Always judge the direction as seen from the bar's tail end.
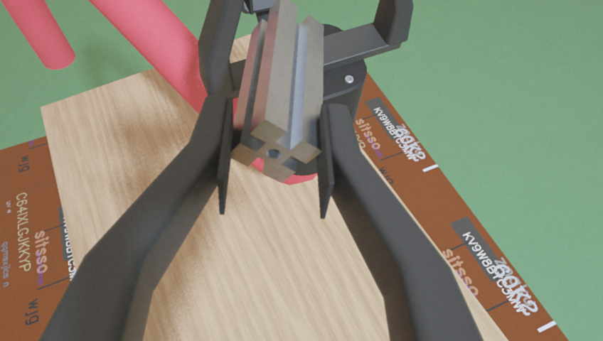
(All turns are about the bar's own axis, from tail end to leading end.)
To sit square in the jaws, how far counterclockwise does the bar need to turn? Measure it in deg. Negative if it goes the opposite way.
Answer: 32
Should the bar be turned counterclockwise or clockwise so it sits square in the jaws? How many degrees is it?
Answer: counterclockwise, 32°
